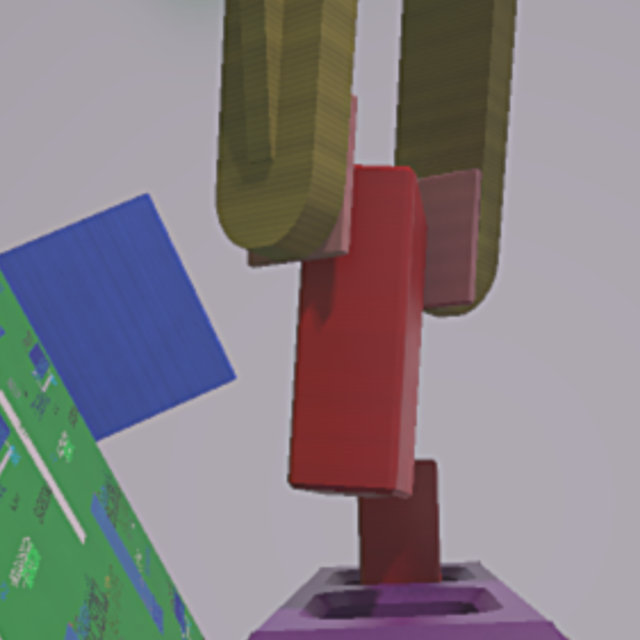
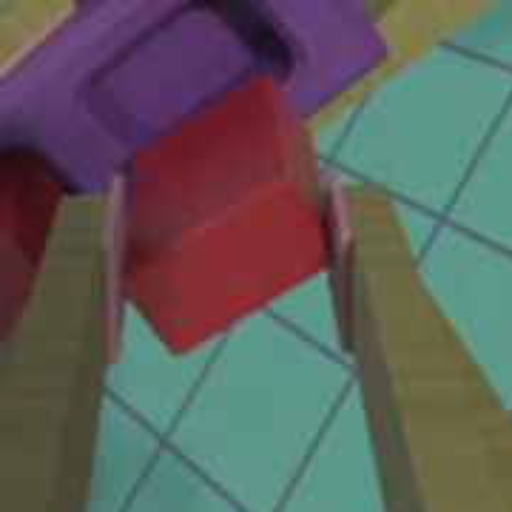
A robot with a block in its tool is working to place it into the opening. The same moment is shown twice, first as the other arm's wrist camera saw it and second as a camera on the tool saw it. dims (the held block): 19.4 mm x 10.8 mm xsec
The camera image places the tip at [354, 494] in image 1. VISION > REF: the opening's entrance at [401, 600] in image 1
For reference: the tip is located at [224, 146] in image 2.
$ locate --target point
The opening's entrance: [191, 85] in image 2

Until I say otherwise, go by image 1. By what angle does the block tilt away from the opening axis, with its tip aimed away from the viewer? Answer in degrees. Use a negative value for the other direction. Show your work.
Tip at [354, 494]
30 mm back along its center line: [371, 213]
If it were straight, that would be at [345, 210]
The difference has a component of 1.9 px away from the viewer
At about 2.7 px/mm, that's 1.9 / 2.7 = 0.7 mm
Its tail end leans asin(0.7 / 30) = 1° that way, so its tip points toward the viewer
Answer: -1
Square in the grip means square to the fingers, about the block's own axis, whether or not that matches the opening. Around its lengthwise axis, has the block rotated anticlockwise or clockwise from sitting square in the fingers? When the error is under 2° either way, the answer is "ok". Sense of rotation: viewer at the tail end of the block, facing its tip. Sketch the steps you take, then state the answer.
Across its tip, its midline runs from [309, 492] to [399, 497]
Square in the fingers, that would run from [320, 493] to [390, 496]
So it's rolled about 32° anticlockwise
Answer: anticlockwise
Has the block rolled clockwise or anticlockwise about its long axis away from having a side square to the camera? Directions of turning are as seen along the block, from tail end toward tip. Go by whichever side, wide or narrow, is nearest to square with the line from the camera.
clockwise
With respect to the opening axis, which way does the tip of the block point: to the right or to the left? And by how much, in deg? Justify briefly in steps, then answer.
Tip at [354, 494]
30 mm back along its center line: [371, 213]
If it were straight, that would be at [345, 210]
The difference has a component of 25.9 px to the right
At about 9.46 px/mm, that's 25.9 / 9.46 = 2.7 mm
Its tail end leans asin(2.7 / 30) = 5° that way, so its tip points to the left
Answer: left, 5°
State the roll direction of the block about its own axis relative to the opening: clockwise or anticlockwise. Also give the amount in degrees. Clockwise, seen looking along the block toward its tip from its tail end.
clockwise, 6°
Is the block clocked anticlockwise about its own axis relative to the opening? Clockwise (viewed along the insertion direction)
no
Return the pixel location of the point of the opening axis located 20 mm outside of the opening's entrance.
[395, 412]
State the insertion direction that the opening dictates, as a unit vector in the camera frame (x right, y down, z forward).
[0.03, 1.00, 0.01]
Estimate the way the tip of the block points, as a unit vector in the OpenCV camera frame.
[-0.06, 1.00, -0.02]
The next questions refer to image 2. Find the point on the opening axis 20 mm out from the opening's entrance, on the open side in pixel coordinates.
[202, 153]
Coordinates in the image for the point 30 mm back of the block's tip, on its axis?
[227, 262]
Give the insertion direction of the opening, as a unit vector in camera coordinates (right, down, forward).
[-0.14, -0.31, 0.94]
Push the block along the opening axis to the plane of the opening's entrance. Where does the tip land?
[216, 108]
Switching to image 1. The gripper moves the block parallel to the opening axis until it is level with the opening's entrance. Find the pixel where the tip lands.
[357, 602]
